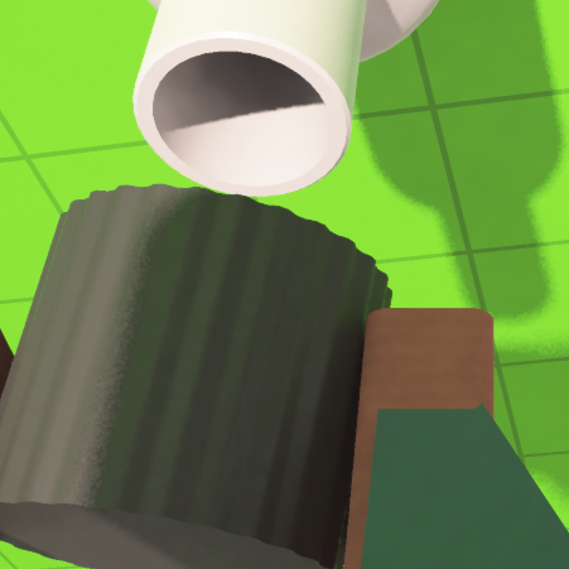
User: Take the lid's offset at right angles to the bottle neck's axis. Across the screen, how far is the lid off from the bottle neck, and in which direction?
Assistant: 1.1 mm to the right

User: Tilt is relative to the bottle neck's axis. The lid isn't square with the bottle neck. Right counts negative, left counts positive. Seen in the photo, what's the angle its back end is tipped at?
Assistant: 2°

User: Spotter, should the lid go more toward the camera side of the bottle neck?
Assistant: Yes

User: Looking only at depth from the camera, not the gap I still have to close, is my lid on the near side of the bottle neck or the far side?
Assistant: It's on the far side.

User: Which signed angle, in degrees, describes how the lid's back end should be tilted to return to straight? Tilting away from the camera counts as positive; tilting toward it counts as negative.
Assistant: -17°

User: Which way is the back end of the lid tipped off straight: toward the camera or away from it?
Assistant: The back end is tipped away from the camera.
